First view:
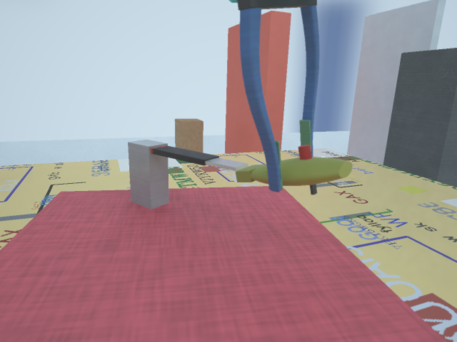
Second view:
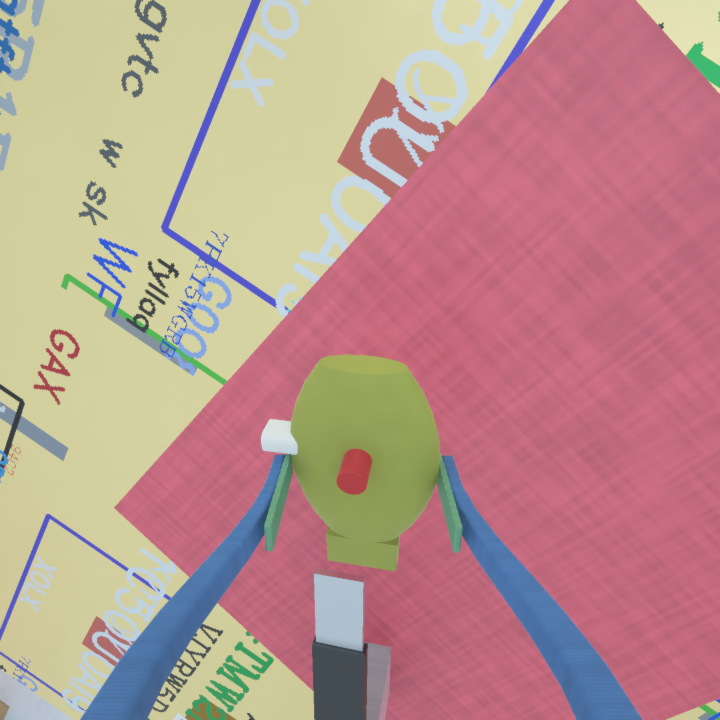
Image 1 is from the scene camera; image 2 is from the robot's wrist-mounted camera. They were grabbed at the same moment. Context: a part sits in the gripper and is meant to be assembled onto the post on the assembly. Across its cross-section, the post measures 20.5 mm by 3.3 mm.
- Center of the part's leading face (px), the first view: (245, 173)
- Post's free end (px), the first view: (242, 167)
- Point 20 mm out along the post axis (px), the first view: (260, 171)
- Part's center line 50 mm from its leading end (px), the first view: (295, 171)
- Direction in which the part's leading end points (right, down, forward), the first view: [-0.76, 0.04, 0.65]
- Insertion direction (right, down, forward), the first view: [-0.79, -0.18, 0.58]
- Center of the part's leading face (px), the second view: (363, 555)
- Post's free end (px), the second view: (339, 574)
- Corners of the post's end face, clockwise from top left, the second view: (316, 567), (365, 576), (363, 582), (313, 573)
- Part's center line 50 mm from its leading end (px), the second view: (363, 462)
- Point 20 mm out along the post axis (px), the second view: (339, 533)
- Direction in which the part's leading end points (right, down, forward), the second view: [0.01, 0.85, 0.52]
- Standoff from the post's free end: 10.1 mm
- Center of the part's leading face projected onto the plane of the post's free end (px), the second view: (363, 575)
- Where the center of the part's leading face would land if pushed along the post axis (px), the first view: (236, 171)
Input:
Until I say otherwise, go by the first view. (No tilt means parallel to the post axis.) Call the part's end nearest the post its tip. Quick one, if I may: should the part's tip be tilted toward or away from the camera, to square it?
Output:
Toward
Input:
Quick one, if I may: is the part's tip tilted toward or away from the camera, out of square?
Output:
Away
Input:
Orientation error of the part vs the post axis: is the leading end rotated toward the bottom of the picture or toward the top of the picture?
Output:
Down
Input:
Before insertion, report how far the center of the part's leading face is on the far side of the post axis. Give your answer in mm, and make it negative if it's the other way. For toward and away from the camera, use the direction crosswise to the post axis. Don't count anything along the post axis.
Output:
-8.5
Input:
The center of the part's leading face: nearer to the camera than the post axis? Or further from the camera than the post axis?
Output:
Nearer
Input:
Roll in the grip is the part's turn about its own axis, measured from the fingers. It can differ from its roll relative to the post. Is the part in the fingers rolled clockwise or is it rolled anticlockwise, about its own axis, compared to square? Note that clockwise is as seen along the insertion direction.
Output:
Clockwise
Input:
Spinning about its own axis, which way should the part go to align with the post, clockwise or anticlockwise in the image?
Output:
It should go clockwise.
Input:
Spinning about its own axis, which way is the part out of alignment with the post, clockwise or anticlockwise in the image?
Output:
It's out anticlockwise.
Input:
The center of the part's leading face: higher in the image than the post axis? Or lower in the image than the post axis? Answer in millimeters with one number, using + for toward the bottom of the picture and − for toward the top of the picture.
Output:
4.8
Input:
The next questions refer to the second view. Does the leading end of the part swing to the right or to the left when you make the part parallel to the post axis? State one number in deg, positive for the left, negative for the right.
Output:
1
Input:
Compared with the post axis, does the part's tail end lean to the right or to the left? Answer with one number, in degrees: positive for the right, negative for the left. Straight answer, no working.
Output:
-1
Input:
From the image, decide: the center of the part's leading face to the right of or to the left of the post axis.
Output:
Right
